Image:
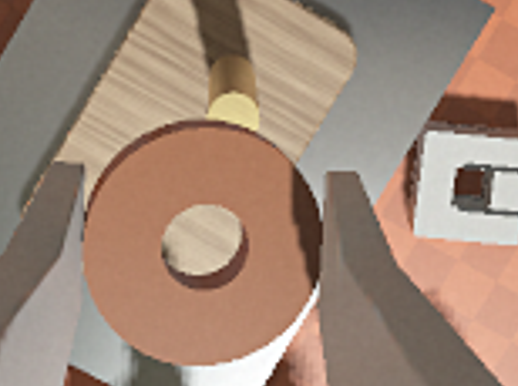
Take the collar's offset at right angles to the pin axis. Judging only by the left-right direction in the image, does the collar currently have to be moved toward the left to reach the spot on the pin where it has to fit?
No
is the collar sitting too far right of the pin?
no
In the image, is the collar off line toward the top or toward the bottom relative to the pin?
Toward the top
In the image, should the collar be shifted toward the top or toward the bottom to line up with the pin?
Toward the bottom
